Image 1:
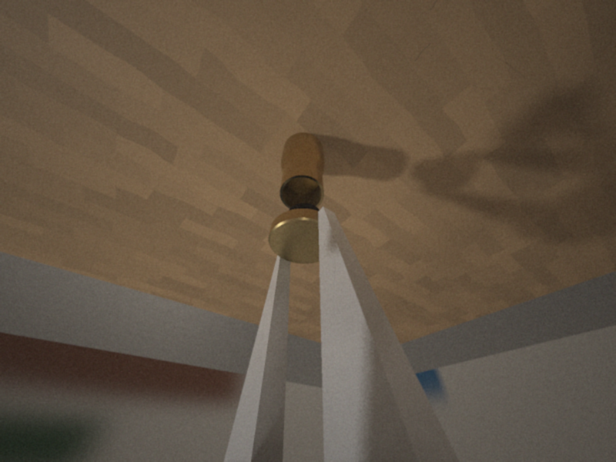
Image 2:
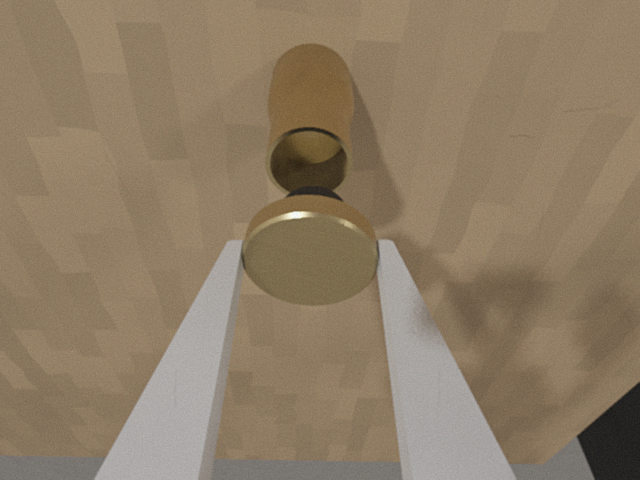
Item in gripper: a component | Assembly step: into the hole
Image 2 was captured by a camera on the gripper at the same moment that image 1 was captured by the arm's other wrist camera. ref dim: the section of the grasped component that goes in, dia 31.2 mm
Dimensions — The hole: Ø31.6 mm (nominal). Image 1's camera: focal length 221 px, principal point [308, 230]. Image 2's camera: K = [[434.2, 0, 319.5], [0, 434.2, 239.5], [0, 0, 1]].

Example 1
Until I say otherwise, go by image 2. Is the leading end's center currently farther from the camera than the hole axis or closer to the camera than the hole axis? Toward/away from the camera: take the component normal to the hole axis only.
farther
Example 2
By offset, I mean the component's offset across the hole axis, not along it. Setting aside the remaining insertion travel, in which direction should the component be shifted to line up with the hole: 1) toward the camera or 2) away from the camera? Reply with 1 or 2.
1
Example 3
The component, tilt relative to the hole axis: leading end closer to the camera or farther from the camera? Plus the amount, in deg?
closer, 0.3°
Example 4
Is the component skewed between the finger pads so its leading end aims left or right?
right
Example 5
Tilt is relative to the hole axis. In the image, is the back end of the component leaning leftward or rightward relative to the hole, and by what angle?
Leftward, 2.3°
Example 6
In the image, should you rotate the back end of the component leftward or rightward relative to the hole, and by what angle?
Rightward, 2.3°
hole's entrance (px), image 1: [302, 194]
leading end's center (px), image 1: [304, 216]
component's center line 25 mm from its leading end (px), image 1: [303, 243]
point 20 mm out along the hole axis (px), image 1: [301, 210]
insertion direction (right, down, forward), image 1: [0.00, -0.70, 0.72]
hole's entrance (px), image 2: [309, 166]
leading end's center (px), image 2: [313, 212]
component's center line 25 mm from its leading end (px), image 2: [309, 263]
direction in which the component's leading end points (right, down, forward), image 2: [0.04, -0.70, 0.71]
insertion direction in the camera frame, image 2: [0.00, -0.70, 0.72]
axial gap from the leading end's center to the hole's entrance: 27.1 mm
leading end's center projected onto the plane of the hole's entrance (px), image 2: [314, 168]
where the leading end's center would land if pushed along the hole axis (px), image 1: [304, 193]
